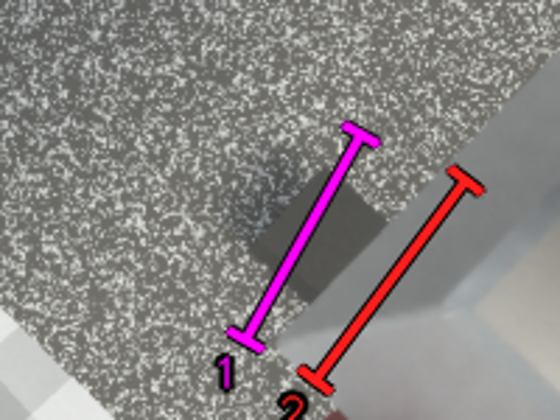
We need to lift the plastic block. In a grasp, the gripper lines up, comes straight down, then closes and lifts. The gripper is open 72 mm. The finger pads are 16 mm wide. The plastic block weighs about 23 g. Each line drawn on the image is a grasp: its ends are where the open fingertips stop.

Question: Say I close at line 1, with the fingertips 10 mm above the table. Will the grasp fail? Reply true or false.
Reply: false
